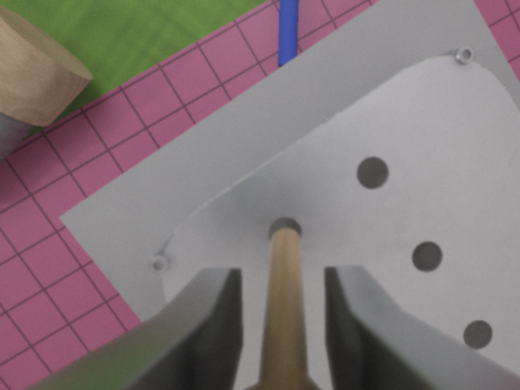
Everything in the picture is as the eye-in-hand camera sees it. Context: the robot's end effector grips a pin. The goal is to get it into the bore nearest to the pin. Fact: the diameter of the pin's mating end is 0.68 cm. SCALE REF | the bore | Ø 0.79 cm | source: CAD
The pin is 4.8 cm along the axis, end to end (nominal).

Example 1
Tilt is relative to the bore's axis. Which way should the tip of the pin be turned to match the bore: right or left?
Left
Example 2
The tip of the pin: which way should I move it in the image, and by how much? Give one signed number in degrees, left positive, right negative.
7°
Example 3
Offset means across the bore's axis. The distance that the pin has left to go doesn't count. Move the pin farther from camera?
No
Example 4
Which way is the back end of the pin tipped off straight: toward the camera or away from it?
The back end is tipped away from the camera.
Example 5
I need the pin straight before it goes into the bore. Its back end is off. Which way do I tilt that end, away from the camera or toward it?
Toward the camera.
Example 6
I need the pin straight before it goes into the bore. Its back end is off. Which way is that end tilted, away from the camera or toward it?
Away from the camera.
